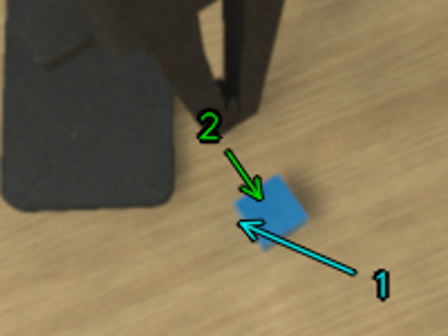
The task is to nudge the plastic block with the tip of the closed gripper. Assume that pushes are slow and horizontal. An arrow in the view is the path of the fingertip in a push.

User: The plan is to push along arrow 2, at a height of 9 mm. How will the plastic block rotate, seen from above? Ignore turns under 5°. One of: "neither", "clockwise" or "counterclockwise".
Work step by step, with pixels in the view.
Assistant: The push goes from (228, 152) to (259, 198).
In the view, it goes mostly down.
The center of mass is at (271, 213).
The push's line passes through the center of mass.
Pushing down, through the center of mass, slides it with almost no turn.
Answer: neither
